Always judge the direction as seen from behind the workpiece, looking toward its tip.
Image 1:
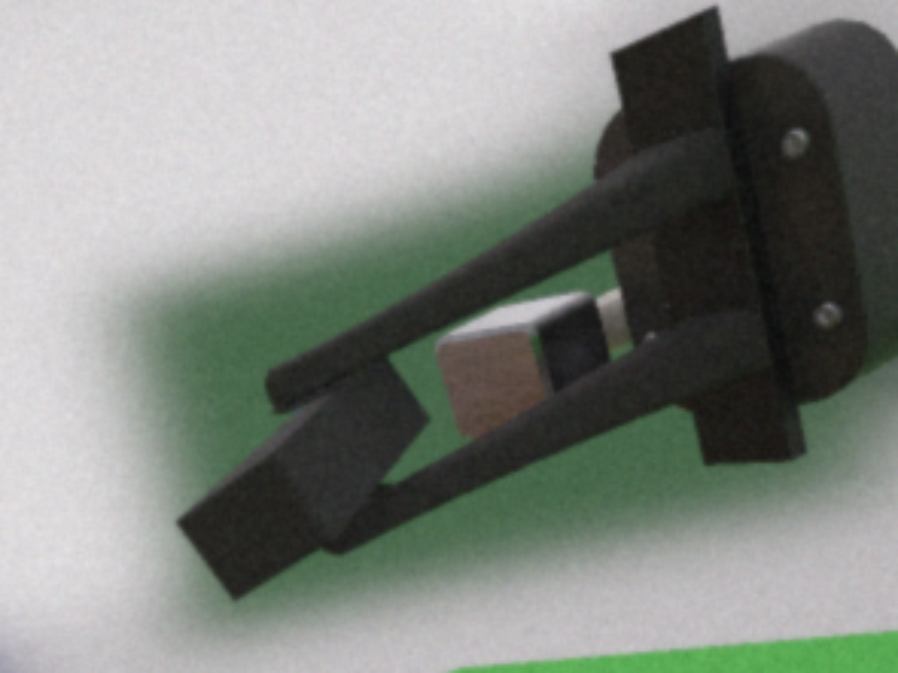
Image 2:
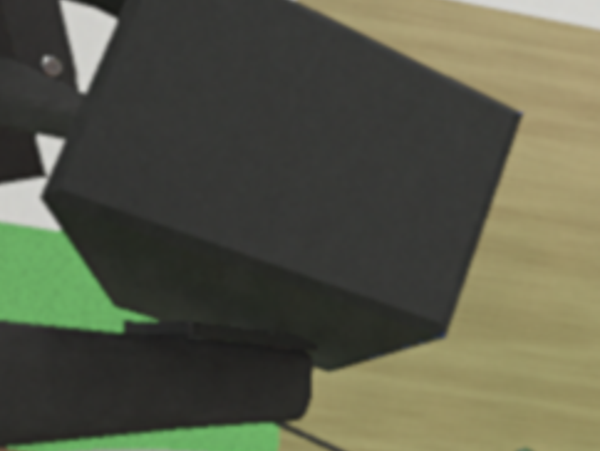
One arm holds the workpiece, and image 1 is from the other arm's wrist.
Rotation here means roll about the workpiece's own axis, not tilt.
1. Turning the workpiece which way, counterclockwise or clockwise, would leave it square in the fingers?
Counterclockwise
